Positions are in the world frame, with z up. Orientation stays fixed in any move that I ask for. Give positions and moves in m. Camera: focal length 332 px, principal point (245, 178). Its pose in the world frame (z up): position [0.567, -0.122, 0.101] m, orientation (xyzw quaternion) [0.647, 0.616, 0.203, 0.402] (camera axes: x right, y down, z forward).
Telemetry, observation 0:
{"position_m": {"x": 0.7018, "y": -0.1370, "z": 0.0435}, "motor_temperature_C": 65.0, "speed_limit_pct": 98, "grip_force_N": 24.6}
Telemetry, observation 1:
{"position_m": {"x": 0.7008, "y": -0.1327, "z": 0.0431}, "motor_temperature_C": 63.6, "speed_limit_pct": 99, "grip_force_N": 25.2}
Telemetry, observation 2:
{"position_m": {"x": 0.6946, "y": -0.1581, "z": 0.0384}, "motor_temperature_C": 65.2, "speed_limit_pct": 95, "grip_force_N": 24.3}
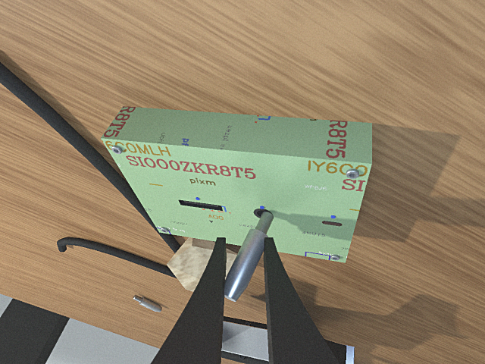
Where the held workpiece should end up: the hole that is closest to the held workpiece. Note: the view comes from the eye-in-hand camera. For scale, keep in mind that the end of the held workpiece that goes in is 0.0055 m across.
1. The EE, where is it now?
{"x": 0.6946, "y": -0.1581, "z": 0.0384}
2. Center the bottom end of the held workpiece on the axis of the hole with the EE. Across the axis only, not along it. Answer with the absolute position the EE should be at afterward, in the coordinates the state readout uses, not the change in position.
{"x": 0.6964, "y": -0.1612, "z": 0.0384}
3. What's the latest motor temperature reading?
65.2 C
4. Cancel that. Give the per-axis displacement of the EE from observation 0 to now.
{"x": -0.0072, "y": -0.0211, "z": -0.0051}
